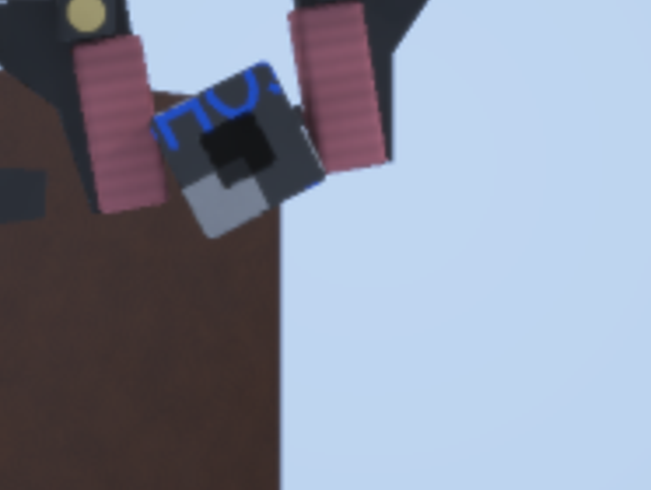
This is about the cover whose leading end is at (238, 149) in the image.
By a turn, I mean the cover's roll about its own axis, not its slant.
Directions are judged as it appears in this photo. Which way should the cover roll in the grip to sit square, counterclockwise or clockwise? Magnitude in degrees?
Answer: 18 degrees clockwise
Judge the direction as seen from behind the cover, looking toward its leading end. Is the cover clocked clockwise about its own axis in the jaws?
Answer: Yes
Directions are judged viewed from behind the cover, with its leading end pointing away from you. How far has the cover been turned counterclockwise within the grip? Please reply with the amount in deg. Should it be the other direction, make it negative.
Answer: -18
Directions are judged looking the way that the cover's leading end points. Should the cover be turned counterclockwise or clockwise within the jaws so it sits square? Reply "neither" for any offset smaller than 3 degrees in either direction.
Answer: Counterclockwise
